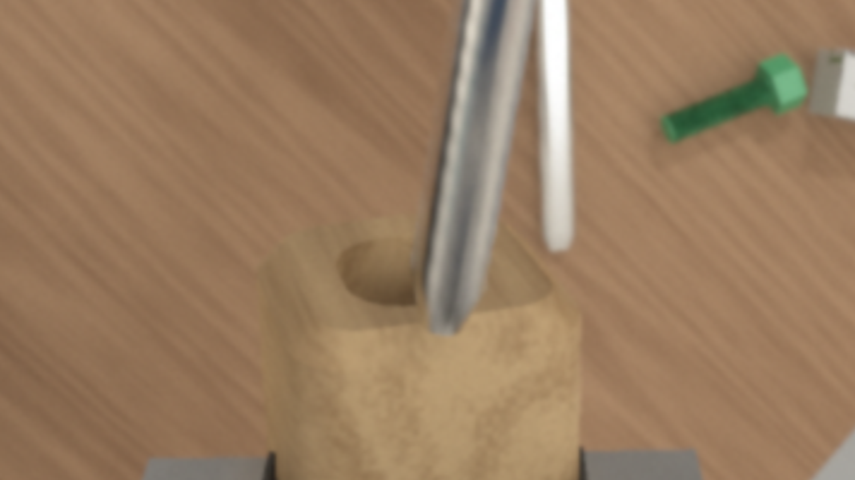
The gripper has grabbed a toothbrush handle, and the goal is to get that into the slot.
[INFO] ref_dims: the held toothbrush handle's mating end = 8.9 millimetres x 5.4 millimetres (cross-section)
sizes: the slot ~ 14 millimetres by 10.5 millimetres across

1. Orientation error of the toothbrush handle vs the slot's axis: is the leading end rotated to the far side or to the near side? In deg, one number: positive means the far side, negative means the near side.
-1

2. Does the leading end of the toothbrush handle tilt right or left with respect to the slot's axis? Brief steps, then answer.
Leading end at [439, 319]
20 mm back along its center line: [480, 76]
If it were straight, that would be at [435, 74]
The difference has a component of 45.2 px right
At about 13.62 px/mm, that's 45.2 / 13.62 = 3.3 mm
Its rear end leans asin(3.3 / 20) = 9° that way, so its leading end points left
Answer: left

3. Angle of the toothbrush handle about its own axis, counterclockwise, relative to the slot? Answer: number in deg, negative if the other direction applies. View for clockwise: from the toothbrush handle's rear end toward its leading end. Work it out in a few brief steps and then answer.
Across its leading end, its midline runs from [419, 318] to [460, 321]
Matched to the slot, that would run from [419, 319] to [459, 319]
So it's rolled about 7° clockwise
Answer: -7

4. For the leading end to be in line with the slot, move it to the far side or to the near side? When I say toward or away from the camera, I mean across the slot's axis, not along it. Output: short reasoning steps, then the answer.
Leading end at [439, 319], slot at [402, 269]
Gap along the axis ≈ 0.4 mm
Pushed straight in, it lands at [440, 324]
Its miss has a component of 56.6 px to the near side
Scale that way ≈ 5.44 px/mm
Offset = 56.6 / 5.44 = 10.4 mm
Answer: far side

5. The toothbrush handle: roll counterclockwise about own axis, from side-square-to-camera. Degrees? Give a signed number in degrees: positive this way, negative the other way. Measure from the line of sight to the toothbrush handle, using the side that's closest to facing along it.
+12
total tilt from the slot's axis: 10°
